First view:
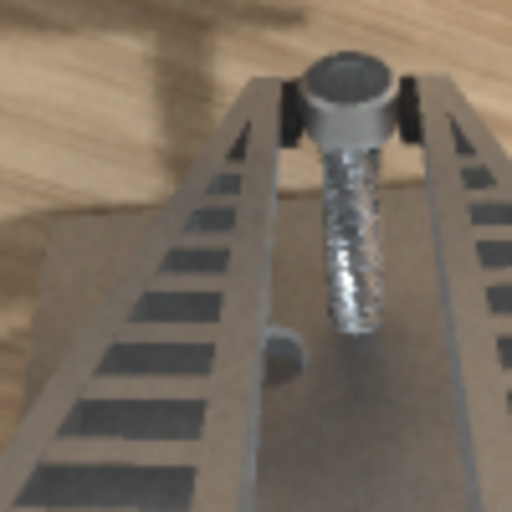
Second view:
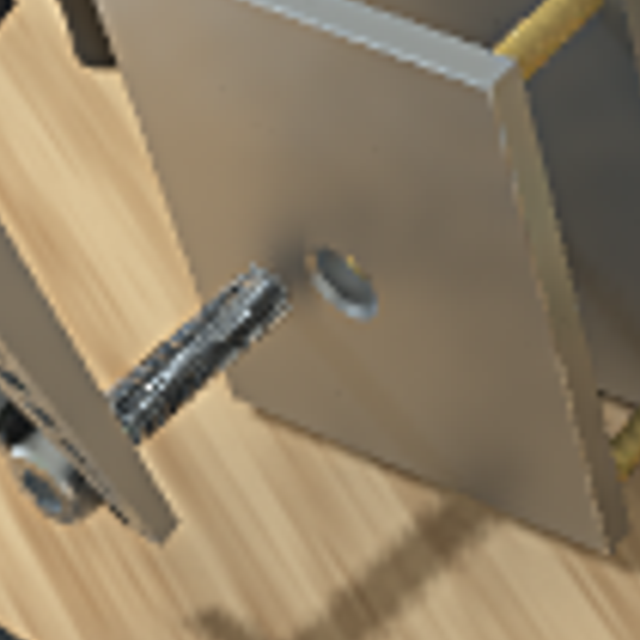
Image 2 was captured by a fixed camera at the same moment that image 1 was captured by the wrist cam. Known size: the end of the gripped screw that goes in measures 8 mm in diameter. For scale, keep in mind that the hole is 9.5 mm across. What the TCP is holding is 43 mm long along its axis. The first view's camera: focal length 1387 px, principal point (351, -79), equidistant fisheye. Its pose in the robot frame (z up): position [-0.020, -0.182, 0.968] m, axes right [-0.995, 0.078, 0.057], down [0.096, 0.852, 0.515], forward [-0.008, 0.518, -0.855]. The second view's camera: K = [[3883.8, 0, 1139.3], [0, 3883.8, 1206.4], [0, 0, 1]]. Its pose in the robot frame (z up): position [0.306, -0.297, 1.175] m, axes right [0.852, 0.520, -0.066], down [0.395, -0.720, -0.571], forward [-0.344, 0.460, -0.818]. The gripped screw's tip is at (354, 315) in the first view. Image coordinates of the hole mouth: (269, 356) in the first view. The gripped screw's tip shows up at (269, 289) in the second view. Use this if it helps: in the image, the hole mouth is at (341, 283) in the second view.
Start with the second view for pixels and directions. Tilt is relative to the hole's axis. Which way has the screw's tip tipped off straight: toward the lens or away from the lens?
Toward the lens, by 2°.

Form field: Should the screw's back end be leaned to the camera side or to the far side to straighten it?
The back end should be leaned 2° to the camera side.

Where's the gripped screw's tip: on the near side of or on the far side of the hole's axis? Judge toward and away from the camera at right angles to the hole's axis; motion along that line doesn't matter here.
far side

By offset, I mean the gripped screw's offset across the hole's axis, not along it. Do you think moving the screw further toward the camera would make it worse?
No

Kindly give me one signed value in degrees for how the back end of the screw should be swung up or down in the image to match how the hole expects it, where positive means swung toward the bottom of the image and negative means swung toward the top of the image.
+3°

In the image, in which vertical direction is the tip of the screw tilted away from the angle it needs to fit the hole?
Down

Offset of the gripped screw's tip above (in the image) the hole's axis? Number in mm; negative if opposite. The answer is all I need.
+6
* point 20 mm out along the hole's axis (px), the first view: (251, 258)
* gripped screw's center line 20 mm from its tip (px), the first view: (352, 214)
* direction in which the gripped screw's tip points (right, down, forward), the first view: [0.02, 0.86, 0.52]
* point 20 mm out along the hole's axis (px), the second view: (245, 378)
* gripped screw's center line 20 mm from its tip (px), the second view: (166, 380)
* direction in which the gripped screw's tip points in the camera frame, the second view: [0.57, -0.69, 0.44]
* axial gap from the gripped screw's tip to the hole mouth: 1 mm
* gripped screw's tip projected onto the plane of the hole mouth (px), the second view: (276, 283)
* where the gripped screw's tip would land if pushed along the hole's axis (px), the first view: (355, 321)

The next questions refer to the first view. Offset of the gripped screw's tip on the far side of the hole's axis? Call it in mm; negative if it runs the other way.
+4

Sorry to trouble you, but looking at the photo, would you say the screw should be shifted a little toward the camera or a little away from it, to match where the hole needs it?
toward
